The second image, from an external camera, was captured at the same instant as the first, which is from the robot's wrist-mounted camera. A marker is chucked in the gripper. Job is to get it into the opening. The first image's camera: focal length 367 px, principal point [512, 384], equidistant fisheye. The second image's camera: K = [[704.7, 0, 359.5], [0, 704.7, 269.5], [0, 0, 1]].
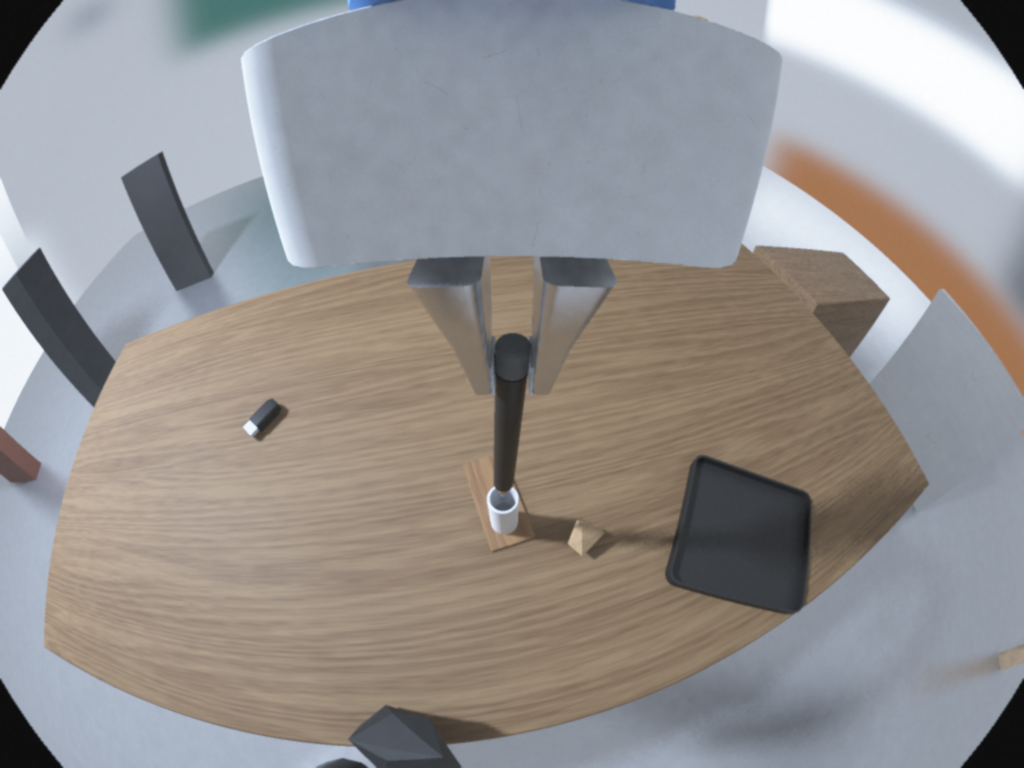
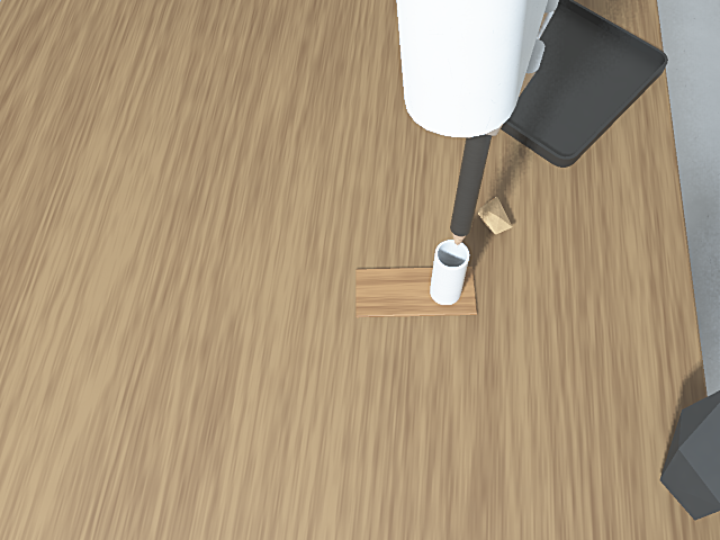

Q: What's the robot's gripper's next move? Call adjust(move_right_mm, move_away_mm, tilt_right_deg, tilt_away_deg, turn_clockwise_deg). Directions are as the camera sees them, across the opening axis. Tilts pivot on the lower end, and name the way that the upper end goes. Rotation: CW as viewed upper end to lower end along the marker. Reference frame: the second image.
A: adjust(-1.8, 0.2, 0, -3, 0)
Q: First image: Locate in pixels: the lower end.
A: [502, 495]
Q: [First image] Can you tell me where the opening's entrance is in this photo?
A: [503, 498]
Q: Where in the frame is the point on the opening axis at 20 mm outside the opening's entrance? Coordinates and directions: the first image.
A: [502, 487]
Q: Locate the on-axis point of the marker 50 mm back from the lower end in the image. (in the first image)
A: [505, 461]
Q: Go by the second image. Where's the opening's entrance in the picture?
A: [452, 254]
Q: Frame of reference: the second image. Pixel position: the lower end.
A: [456, 247]
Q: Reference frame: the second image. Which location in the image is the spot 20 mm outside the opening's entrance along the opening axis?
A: [455, 238]
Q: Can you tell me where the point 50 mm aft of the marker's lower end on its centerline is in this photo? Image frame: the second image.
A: [466, 199]
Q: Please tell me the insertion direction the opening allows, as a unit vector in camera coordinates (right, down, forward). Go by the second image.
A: [0.03, 0.46, 0.89]
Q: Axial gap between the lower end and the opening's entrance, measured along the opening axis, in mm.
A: 10 mm
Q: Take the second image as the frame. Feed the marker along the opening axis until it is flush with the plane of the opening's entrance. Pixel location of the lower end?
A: [455, 255]
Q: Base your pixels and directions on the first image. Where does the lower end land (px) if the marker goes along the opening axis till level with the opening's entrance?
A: [502, 501]
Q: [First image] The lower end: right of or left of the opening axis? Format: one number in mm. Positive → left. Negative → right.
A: 0
